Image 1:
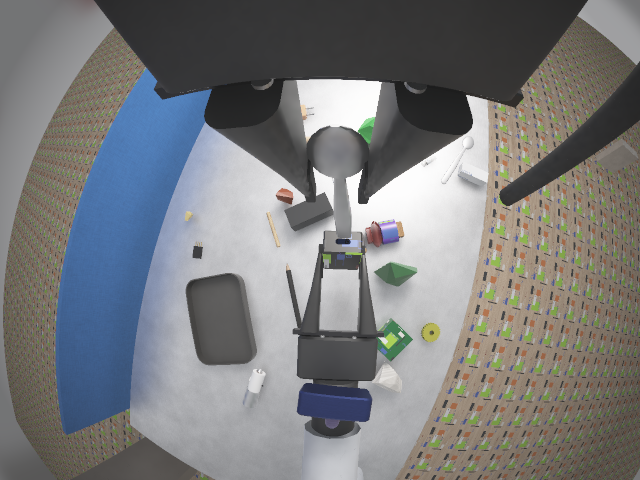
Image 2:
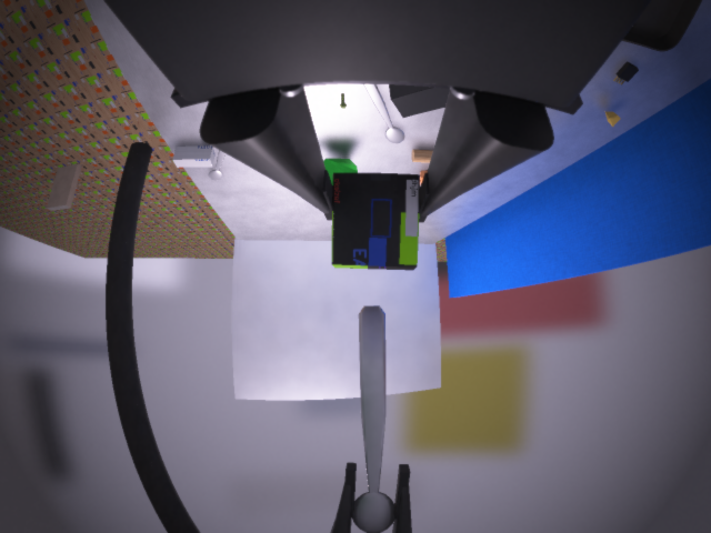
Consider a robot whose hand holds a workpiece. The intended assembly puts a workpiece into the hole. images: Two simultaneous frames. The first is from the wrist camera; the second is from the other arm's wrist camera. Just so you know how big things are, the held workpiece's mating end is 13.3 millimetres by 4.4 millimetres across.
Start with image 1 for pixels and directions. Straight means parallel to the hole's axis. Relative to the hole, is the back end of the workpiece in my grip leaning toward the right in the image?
No
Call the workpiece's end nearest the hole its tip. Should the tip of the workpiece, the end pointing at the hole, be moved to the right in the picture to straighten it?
No
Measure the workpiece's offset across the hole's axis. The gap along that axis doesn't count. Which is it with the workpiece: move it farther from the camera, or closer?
Move it farther from the camera, 4.6 mm.
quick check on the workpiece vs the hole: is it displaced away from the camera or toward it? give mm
toward the camera, 4.6 mm
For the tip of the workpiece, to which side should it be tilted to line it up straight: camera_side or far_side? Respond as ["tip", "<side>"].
["tip", "camera_side"]
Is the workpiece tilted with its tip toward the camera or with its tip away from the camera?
It's tilted 13° with its tip away from the camera.
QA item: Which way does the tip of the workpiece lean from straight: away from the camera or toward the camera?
The tip leans 13° away from the camera.
